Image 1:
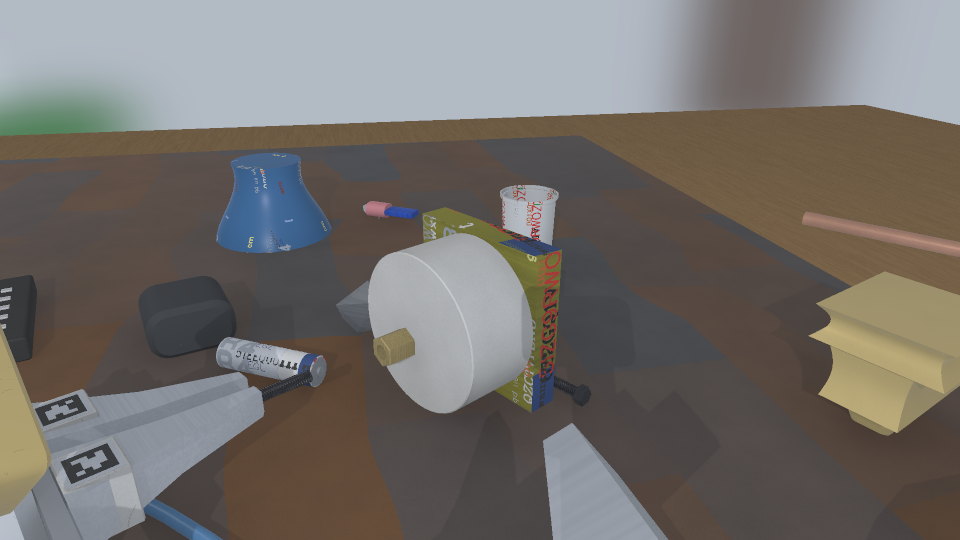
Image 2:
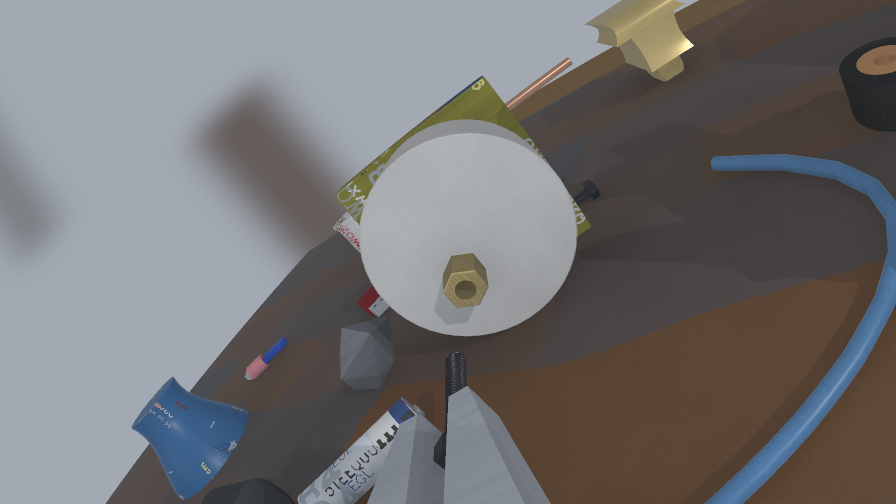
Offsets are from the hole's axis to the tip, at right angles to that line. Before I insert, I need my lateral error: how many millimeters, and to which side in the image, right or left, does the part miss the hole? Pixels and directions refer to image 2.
3.5 mm, left
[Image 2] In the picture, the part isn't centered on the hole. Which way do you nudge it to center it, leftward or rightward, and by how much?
Rightward, 3.5 mm
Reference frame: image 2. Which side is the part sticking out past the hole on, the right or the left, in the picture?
left
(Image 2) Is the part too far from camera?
Yes
